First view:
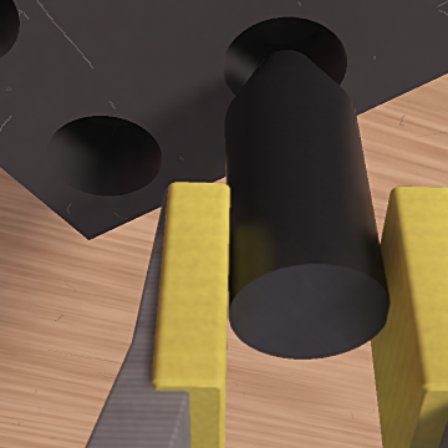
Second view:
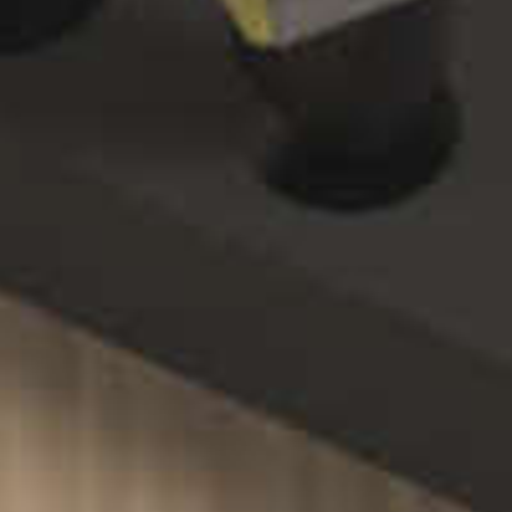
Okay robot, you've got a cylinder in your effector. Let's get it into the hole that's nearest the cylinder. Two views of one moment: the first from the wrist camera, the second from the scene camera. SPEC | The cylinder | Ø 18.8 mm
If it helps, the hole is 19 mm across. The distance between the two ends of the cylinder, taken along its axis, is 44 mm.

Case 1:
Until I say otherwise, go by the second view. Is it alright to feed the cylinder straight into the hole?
Yes. It's lined up and straight, so guide it straight in.
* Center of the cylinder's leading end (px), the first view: (285, 71)
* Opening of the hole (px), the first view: (285, 67)
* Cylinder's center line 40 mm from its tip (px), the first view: (307, 288)
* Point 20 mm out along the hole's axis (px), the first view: (294, 161)
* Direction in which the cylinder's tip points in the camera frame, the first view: [-0.03, -0.66, 0.75]
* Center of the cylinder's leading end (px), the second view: (349, 117)
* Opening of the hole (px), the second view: (349, 126)
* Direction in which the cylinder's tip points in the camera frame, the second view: [-0.02, 0.61, 0.79]
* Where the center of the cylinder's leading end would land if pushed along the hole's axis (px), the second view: (349, 126)
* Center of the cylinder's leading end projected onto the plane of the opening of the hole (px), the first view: (284, 66)

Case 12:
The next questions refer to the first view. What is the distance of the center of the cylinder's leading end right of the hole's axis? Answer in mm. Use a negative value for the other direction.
0.0
